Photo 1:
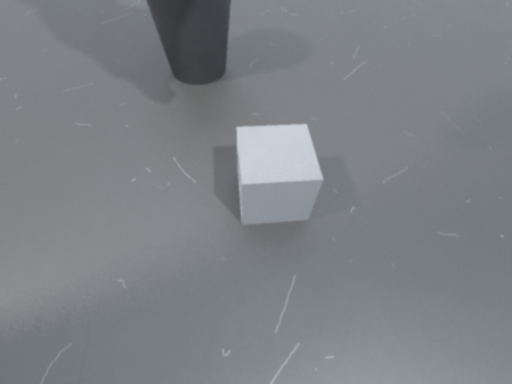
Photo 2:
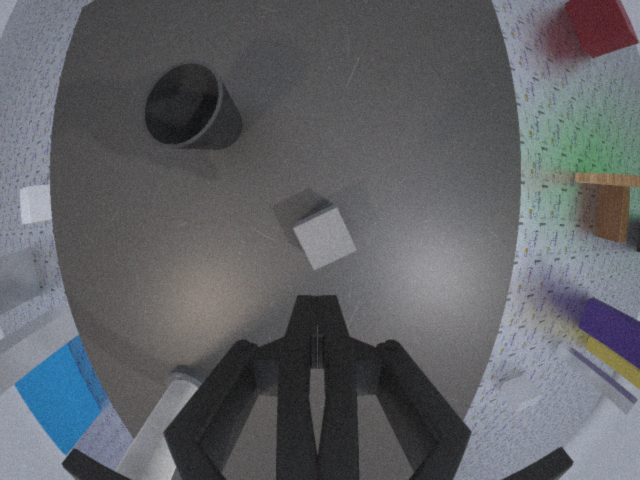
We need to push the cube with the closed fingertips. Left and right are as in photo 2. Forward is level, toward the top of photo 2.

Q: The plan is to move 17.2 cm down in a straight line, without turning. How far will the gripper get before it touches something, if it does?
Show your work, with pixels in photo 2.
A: Path of the gripper's tip: (317, 309) to (316, 239)
Height above the table: 19.0 cm to 1.8 cm
After 14.2 cm, a finger hits the cube at (316, 252).
Answer: About 14.2 cm
